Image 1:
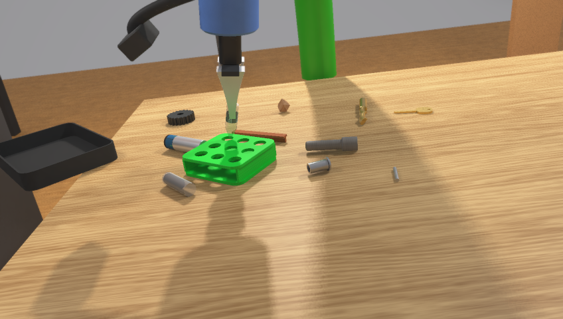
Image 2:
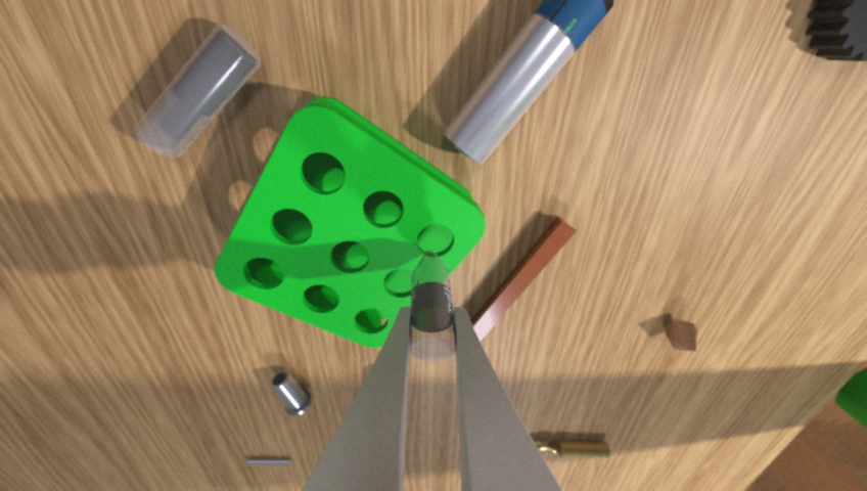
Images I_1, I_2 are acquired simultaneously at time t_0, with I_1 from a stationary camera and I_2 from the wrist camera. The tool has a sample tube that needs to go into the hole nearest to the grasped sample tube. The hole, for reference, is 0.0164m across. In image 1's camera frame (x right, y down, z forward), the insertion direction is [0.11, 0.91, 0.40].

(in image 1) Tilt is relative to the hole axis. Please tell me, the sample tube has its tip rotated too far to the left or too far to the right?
Too far to the left.
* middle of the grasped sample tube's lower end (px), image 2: (430, 252)

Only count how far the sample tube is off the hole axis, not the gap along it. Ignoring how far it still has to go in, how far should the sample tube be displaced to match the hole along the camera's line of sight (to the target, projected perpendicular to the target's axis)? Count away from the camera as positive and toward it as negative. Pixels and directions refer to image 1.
+3.1 mm

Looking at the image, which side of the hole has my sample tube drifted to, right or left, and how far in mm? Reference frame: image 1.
Right, 4.0 mm
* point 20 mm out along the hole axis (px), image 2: (442, 266)
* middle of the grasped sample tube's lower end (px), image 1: (230, 136)

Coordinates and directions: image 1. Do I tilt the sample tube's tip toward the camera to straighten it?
Yes.

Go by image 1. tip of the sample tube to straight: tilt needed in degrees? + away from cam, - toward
-6°
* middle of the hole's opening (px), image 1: (227, 138)
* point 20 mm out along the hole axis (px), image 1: (225, 124)
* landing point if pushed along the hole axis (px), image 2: (429, 249)
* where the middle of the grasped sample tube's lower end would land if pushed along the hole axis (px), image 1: (230, 138)
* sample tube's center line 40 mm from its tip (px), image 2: (432, 332)
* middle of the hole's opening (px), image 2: (435, 241)
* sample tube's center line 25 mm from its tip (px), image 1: (231, 119)
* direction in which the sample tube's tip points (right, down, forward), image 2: [-0.02, -0.69, 0.72]

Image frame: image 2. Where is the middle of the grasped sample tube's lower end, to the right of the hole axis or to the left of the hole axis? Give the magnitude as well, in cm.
left, 0.35 cm

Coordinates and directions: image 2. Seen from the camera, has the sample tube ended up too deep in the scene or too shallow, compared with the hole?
Too deep
